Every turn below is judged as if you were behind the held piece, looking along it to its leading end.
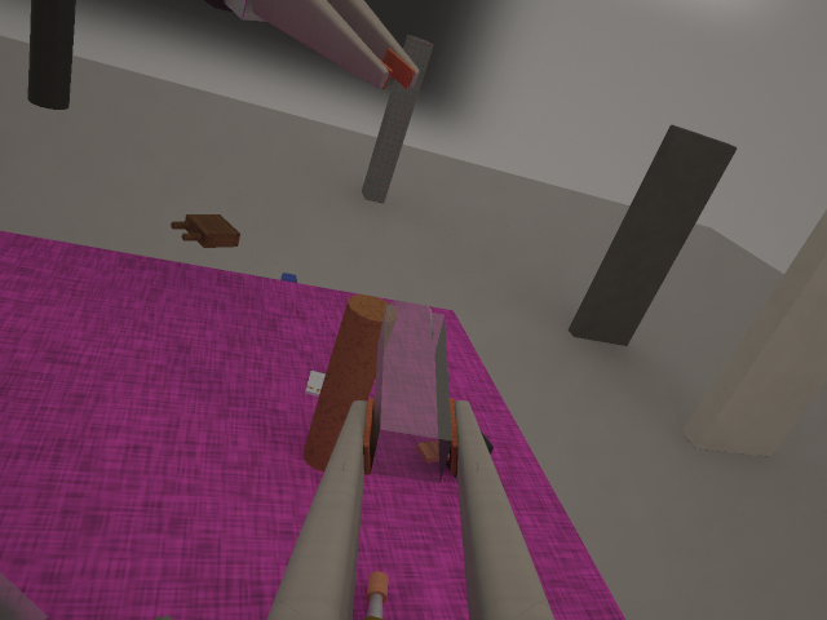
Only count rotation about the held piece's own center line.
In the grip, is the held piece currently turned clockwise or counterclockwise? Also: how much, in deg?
11° clockwise
